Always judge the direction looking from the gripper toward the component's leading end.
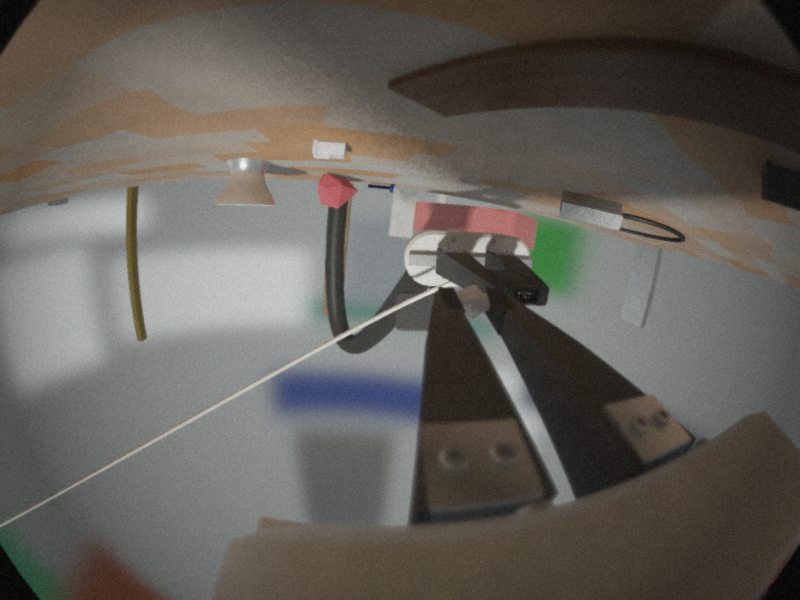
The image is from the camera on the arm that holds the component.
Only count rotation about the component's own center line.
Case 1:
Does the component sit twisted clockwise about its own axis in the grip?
no
